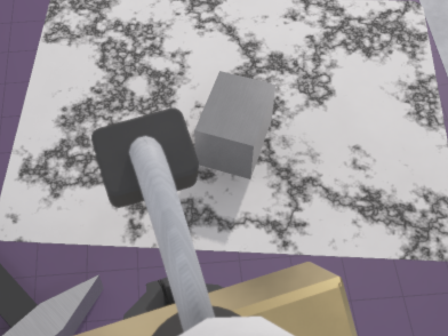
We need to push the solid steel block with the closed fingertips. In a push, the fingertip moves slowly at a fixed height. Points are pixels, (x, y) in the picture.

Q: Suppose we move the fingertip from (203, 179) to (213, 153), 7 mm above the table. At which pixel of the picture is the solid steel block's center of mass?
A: (235, 125)

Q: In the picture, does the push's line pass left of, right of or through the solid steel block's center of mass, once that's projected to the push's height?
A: Left of it

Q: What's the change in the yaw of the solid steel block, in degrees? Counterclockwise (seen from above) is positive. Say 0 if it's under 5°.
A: -11
